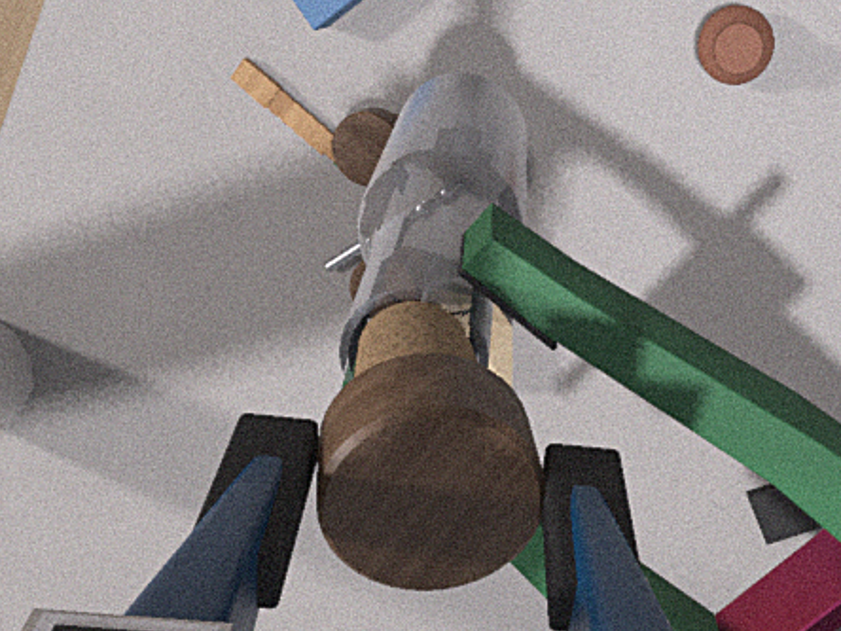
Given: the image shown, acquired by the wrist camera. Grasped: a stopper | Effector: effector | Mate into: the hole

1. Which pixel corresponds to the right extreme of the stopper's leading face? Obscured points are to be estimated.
(468,359)
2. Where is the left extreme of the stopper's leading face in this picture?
(358,343)
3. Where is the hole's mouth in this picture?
(413,359)
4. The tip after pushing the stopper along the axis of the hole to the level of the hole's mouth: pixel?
(416,342)
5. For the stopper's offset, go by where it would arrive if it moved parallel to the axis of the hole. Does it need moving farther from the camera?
Yes.
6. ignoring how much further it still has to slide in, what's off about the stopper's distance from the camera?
it's too close
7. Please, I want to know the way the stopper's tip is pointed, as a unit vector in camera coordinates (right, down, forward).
[-0.17, -0.53, 0.83]
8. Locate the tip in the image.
(414,351)
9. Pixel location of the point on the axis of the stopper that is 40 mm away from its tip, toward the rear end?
(432,493)
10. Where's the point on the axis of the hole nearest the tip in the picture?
(411,368)
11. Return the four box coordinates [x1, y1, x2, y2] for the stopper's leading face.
[358, 301, 469, 398]
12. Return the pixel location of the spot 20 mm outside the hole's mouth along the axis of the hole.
(401,417)
